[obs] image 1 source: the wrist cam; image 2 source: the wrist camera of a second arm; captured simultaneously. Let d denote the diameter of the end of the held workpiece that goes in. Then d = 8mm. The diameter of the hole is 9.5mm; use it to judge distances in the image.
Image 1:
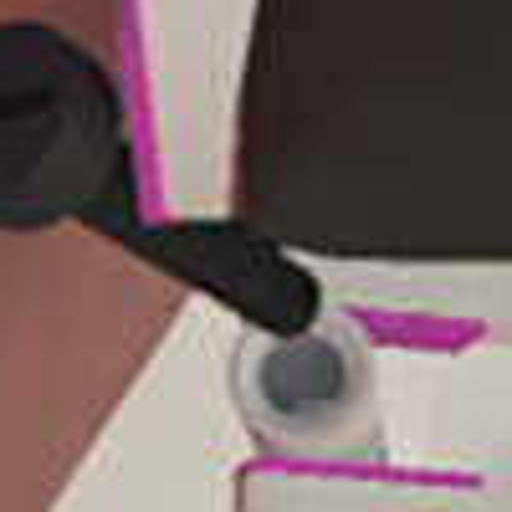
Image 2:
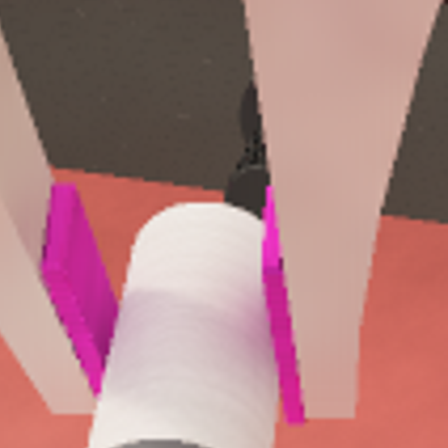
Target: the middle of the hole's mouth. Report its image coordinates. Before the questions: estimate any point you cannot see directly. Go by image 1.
(300, 370)

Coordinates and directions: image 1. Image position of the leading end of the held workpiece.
(289, 303)

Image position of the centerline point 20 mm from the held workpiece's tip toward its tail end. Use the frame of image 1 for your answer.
(192, 240)

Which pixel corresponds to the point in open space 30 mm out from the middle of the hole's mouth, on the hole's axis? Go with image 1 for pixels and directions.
(275, 283)

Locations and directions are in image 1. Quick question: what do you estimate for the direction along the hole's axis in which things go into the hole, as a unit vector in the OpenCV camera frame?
[0.14, 0.24, 0.96]

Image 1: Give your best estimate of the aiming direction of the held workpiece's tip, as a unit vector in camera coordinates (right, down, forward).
[0.48, 0.23, 0.84]

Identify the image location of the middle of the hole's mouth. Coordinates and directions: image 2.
(212, 269)

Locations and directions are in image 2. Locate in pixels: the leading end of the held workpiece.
(260, 203)

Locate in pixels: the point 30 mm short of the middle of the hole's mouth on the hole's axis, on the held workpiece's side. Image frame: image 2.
(239, 105)

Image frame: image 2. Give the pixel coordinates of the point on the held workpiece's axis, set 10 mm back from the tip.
(269, 180)

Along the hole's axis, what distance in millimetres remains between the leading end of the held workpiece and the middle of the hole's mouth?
12 mm

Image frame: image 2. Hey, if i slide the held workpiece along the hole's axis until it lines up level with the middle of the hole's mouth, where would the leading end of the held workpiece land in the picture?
(250, 272)

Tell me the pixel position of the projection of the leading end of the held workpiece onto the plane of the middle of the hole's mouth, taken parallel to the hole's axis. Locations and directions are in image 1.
(298, 335)

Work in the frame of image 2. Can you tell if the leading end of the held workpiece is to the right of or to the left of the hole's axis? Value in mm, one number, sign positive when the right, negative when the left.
4

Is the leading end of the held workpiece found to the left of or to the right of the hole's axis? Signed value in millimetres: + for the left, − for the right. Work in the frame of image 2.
-4

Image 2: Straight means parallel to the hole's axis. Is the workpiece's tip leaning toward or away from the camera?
It's leaning toward the camera.

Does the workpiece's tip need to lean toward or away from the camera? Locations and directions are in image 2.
It needs to lean away from the camera.
